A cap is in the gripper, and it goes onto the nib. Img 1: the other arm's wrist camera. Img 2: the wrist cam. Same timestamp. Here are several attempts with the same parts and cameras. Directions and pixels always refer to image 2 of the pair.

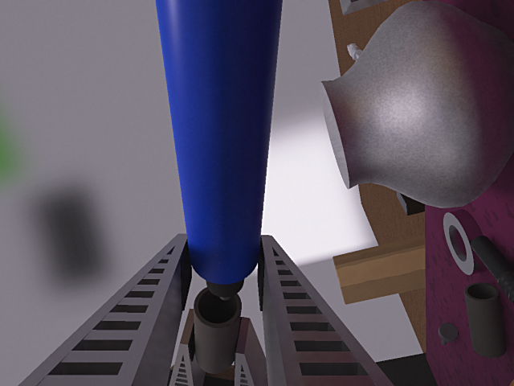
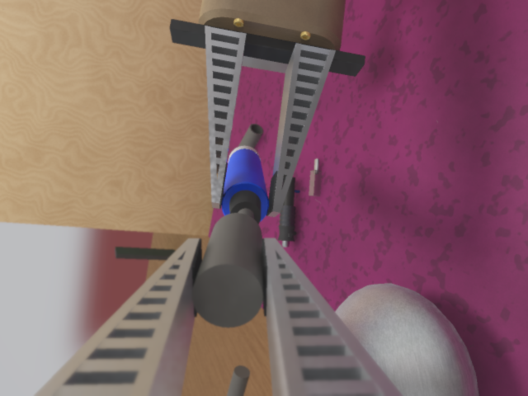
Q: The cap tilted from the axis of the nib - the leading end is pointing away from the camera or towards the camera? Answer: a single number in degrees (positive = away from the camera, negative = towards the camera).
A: 2
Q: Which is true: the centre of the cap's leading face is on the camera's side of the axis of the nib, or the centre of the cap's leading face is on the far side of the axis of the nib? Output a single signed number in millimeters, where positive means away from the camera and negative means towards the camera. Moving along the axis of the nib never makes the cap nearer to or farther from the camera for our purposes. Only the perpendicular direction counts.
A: 0.7
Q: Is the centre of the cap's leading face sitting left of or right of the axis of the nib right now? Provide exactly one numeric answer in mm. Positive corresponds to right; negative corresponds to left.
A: -3.5
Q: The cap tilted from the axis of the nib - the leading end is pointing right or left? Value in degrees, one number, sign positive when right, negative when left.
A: 2
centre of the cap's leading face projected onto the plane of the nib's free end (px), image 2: [237, 226]

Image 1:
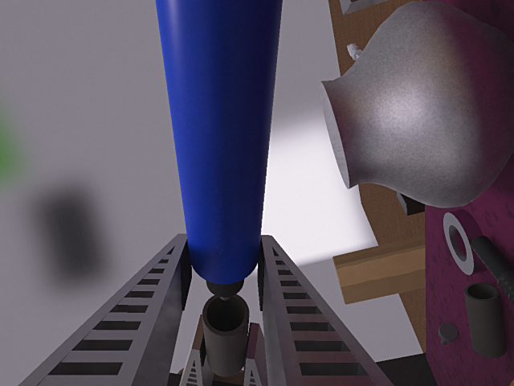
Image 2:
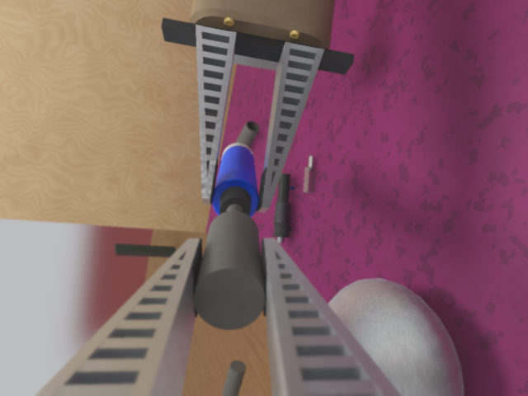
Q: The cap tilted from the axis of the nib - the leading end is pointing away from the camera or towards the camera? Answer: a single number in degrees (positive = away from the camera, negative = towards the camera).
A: 0
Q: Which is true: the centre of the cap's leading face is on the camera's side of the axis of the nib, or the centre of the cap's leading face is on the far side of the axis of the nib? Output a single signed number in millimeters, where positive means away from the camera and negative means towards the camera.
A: 0.0
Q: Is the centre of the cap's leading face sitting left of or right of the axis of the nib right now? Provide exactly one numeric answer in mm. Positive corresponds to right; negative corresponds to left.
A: 0.0
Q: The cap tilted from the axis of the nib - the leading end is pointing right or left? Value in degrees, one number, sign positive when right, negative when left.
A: 0
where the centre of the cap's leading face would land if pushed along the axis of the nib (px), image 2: [234, 220]

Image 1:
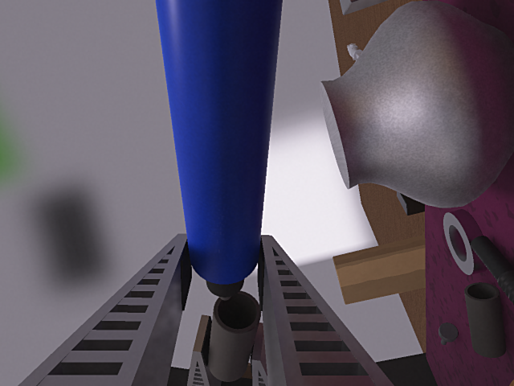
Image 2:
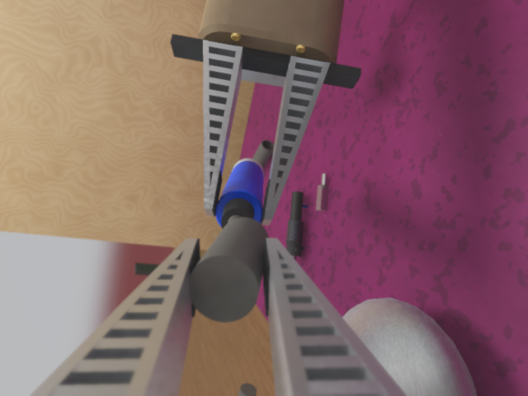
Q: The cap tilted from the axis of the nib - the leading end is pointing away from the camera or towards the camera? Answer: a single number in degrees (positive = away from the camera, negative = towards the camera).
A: 4
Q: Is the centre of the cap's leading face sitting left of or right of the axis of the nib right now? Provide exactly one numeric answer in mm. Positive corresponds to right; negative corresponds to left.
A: 4.9
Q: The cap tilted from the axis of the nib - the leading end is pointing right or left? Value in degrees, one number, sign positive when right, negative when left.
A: 5
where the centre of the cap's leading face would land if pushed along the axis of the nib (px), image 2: [246, 231]

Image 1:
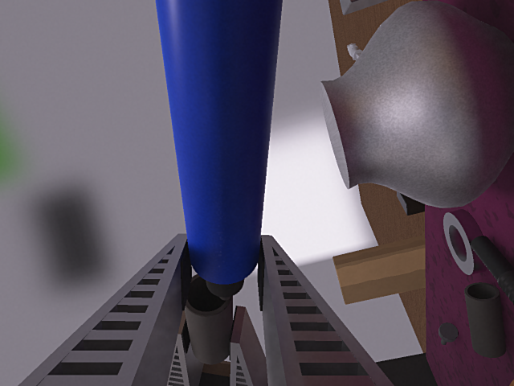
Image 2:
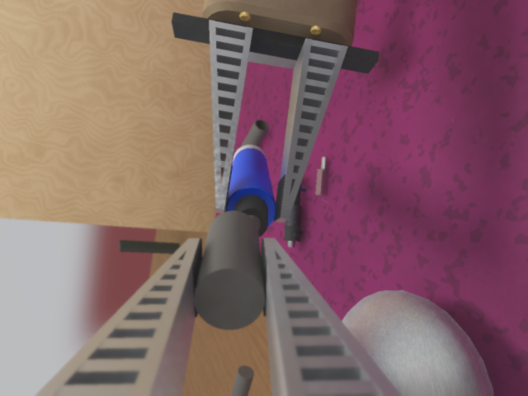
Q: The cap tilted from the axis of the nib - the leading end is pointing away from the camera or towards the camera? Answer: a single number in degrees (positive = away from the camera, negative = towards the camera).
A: 1
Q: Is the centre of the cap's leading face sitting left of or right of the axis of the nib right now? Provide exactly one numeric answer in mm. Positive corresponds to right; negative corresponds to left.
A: -7.4
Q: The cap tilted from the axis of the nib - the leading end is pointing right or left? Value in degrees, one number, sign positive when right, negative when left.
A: -1
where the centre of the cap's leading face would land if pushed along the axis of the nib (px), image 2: [233, 233]
